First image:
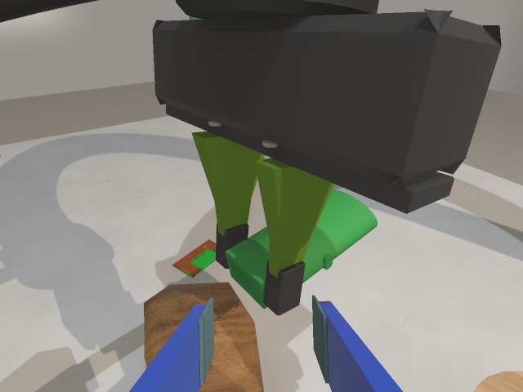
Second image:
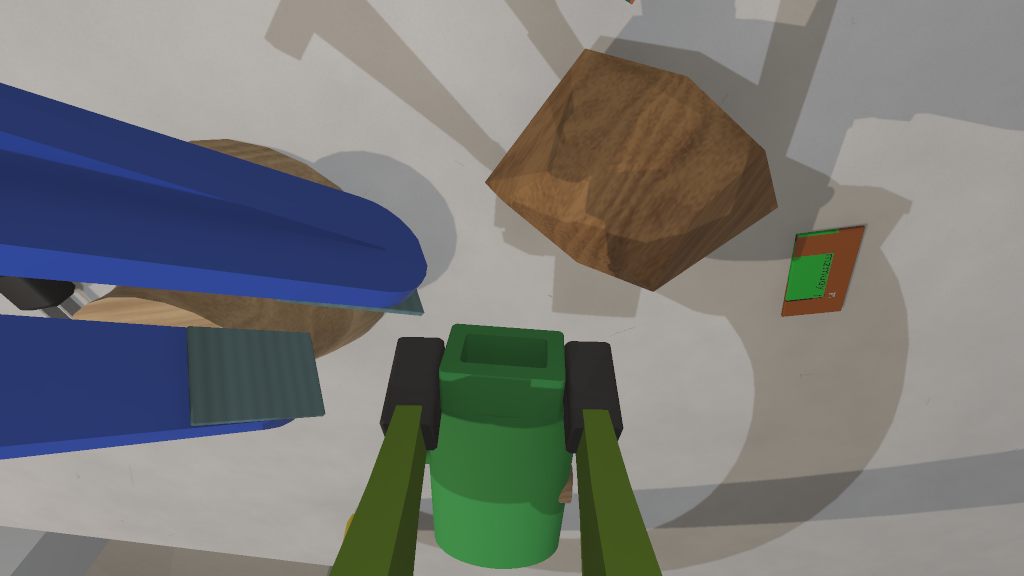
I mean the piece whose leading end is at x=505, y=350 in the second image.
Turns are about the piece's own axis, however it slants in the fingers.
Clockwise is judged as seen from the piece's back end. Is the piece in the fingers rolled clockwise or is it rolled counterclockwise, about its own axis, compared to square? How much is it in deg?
4° counterclockwise
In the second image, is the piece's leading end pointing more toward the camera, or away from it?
toward
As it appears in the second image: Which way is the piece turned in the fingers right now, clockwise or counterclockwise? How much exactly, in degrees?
4° clockwise
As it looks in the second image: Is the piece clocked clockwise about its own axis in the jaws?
yes
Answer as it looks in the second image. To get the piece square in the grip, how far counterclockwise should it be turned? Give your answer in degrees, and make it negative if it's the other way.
4
